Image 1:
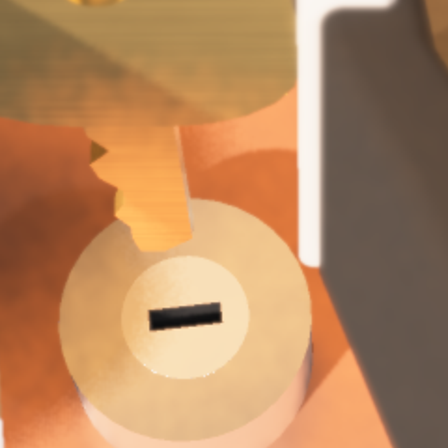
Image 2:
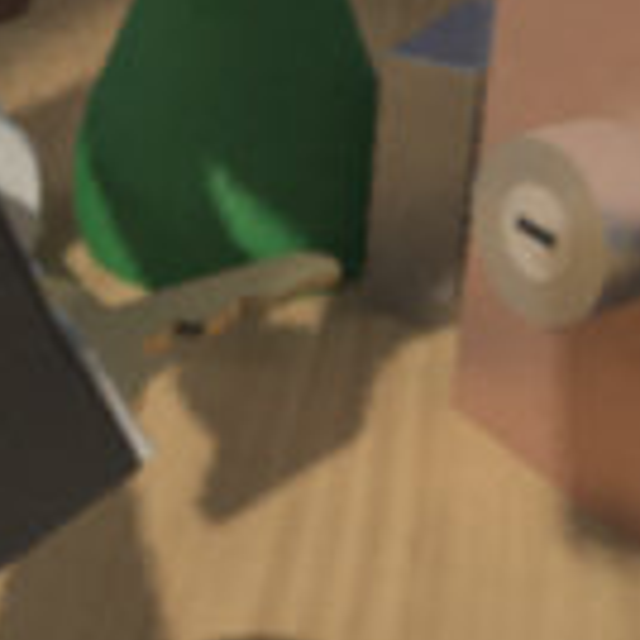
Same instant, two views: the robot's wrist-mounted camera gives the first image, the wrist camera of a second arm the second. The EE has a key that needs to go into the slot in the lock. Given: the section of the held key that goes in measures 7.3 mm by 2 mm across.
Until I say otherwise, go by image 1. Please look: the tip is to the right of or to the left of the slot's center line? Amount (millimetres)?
1.4 mm left
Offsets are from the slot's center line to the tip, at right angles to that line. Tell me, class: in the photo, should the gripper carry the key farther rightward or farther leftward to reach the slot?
It should carry it farther rightward.
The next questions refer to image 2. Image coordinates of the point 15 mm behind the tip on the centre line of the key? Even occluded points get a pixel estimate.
(222, 302)
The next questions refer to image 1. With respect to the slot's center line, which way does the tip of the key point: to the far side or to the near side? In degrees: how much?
1 degree to the near side
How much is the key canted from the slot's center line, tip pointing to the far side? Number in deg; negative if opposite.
-1
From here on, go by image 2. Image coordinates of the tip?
(333, 269)
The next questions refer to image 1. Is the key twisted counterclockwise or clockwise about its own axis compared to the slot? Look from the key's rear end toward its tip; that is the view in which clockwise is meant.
Clockwise
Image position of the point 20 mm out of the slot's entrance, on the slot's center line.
(172, 252)
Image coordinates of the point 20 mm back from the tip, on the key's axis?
(133, 149)
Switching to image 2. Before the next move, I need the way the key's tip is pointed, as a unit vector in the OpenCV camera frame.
[0.81, -0.26, 0.52]
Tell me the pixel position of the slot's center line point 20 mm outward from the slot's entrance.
(418, 266)
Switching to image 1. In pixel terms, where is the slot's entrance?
(185, 316)
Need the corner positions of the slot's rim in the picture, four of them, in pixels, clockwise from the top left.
(147, 310), (220, 301), (222, 323), (149, 331)
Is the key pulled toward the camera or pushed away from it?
pulled
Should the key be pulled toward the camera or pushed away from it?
pushed
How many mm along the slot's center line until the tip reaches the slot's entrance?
34.0 mm
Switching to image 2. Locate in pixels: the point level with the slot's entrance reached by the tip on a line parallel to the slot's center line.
(544, 209)
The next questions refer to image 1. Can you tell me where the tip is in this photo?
(153, 240)
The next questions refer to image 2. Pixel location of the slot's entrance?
(535, 232)
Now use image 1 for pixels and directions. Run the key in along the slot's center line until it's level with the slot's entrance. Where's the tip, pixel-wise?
(178, 352)
